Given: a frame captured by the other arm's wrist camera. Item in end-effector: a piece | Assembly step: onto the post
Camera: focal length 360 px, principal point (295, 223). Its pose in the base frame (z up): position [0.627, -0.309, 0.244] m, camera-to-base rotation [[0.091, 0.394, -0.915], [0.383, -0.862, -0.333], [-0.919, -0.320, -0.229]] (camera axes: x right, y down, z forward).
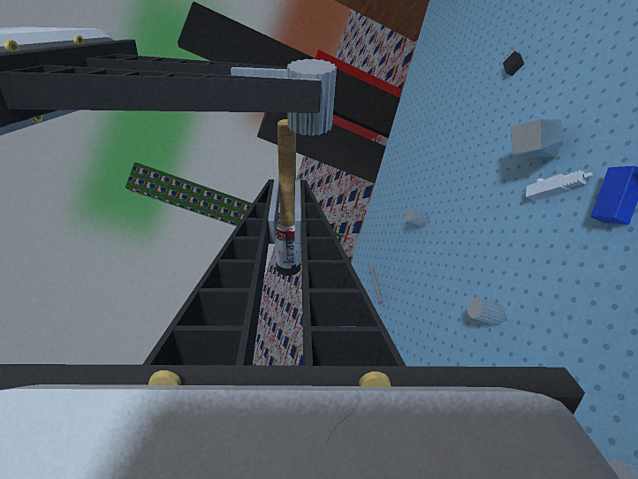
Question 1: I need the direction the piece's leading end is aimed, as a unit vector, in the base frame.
[-0.30, -0.87, -0.38]
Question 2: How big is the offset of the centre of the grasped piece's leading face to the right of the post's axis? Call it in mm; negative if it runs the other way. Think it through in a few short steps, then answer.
Leading end at (309, 125), post at (286, 121)
Gap along the axis ≈ 1.1 mm
Pushed straight on, it lands at (309, 128)
Its miss has a component of 23.0 px right
Scale that way ≈ 2.47 px/mm
Offset = 23.0 / 2.47 = 9.3 mm
=> 9.3
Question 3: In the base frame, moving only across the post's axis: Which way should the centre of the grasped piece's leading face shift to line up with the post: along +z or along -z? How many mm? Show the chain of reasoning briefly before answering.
Move right ≈ -9.3 mm, along [0.10, 0.38, -0.92]
Move to the far side ≈ 7.6 mm, along [-0.98, 0.21, -0.02]
z: -9.3 × -0.92 + 7.6 × -0.02 = 8.4 mm
=> +z, 8.4 mm
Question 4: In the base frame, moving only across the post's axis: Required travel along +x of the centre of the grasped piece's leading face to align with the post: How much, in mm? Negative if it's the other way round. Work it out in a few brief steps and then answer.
Move right ≈ -9.3 mm, along [0.10, 0.38, -0.92]
Move to the far side ≈ 7.6 mm, along [-0.98, 0.21, -0.02]
x: -9.3 × 0.1 + 7.6 × -0.98 = -8.4 mm
=> -8.4
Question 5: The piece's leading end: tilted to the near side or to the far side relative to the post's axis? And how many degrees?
far side, 6°
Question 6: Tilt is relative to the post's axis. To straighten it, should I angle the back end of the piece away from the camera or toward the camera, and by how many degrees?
Away from the camera, 6 degrees
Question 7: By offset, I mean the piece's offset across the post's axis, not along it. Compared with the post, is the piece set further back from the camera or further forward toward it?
Further forward
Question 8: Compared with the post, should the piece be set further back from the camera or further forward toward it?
Further back
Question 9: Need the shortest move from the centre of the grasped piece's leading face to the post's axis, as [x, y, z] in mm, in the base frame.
[-8.4, -1.9, 8.4]
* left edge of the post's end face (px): (278, 121)
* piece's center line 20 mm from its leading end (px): (311, 73)
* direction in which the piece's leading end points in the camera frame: [-0.01, 0.76, 0.65]
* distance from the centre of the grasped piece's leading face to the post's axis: 12.0 mm
